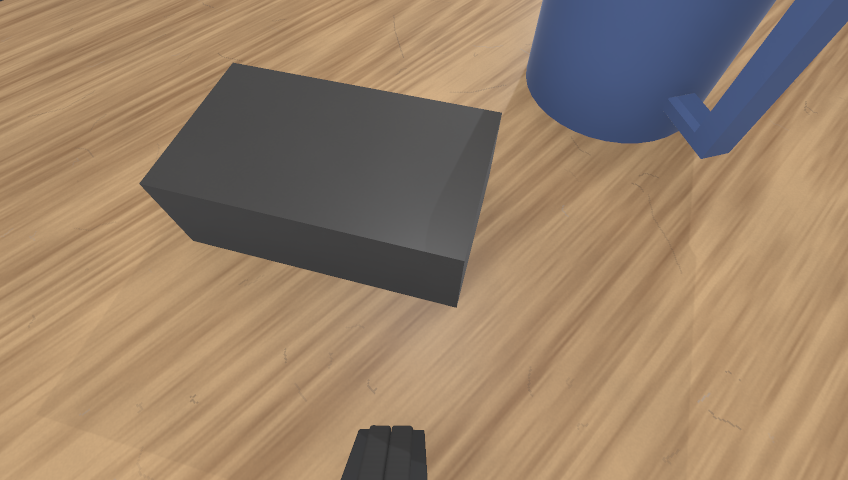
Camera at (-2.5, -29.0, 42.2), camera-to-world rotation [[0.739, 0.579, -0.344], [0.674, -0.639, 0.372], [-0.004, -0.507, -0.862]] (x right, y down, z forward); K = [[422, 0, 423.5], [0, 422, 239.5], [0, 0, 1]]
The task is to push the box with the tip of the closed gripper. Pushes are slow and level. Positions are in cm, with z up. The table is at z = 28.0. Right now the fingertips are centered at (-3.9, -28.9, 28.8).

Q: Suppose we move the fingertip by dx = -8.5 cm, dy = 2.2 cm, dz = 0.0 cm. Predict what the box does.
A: It slides, and turns clockwise by about 15° (seen from above).

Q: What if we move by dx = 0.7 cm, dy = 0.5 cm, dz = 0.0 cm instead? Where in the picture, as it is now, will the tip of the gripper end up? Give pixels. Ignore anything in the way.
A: (420, 447)

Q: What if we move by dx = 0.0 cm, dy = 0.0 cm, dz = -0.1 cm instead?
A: (391, 445)
